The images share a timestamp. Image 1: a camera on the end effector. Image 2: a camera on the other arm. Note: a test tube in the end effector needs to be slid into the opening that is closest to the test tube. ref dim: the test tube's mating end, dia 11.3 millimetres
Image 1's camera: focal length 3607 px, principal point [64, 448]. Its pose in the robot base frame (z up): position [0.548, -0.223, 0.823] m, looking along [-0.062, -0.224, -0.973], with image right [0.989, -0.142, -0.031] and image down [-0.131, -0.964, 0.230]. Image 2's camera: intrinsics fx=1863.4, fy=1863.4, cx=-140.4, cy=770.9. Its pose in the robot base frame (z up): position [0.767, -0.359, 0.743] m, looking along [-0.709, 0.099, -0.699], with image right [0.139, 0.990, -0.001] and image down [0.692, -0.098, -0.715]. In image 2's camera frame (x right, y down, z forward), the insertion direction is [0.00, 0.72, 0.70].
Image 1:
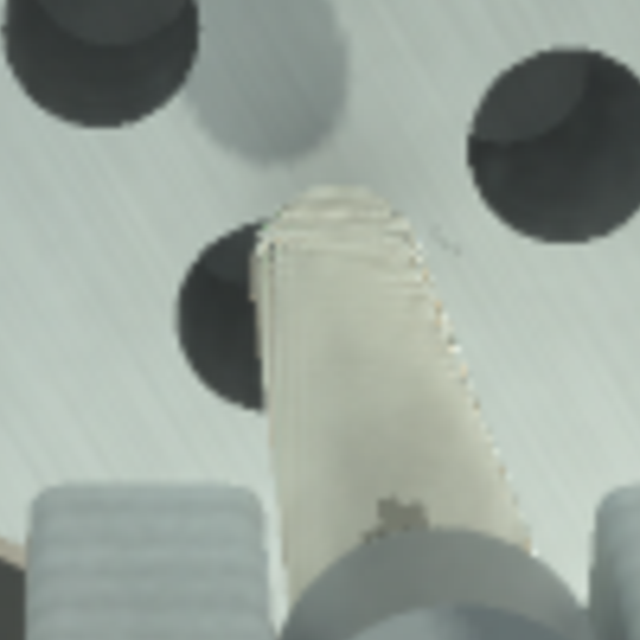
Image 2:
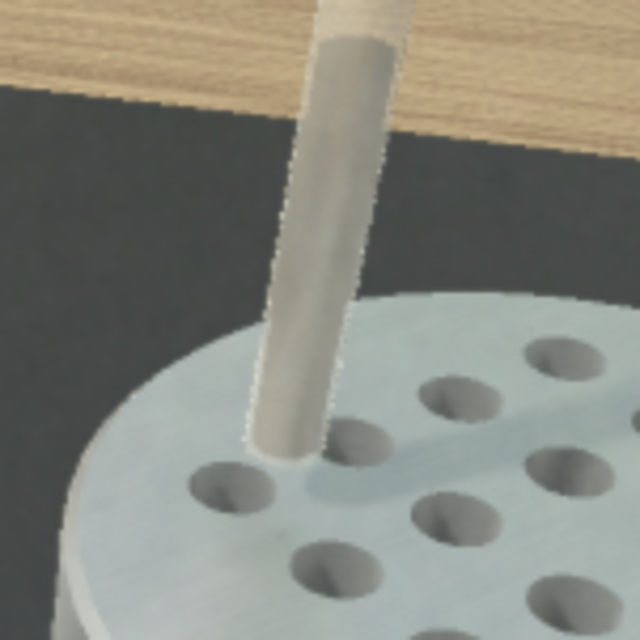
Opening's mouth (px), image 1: [273, 317]
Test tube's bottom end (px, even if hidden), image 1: [337, 268]
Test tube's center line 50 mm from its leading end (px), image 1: [378, 442]
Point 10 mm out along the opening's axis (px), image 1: [277, 347]
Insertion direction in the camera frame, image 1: [0.03, -0.23, 0.97]
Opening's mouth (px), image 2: [233, 487]
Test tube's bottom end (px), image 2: [282, 447]
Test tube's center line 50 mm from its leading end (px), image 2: [345, 113]
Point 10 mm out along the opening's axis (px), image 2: [242, 431]
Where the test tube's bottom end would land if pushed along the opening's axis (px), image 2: [272, 503]
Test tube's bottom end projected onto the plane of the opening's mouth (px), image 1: [331, 242]
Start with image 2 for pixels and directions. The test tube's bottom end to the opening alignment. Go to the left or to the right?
Left
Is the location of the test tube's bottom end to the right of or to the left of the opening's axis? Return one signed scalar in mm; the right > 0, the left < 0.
6.1
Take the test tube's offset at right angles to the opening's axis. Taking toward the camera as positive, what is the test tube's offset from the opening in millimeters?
2.5 mm
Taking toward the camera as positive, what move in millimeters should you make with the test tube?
-2.5 mm
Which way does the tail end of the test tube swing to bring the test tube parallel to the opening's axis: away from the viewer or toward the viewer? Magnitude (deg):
0 degrees
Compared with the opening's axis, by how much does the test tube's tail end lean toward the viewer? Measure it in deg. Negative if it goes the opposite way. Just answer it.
0
